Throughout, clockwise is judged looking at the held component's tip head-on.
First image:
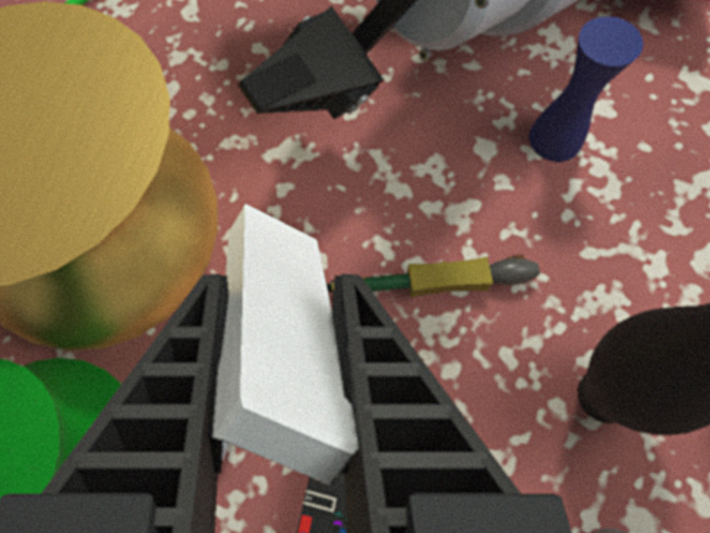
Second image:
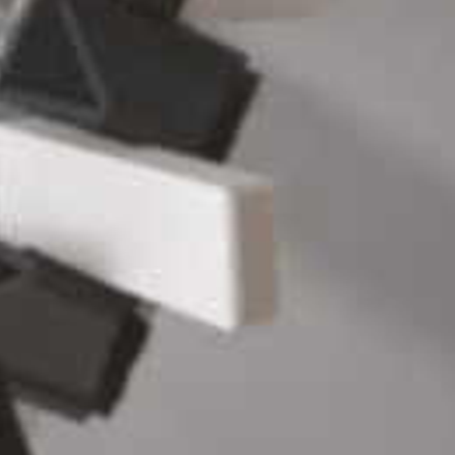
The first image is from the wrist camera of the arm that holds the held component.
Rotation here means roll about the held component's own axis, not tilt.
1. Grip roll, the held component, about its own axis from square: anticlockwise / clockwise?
anticlockwise
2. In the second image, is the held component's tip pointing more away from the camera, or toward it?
toward
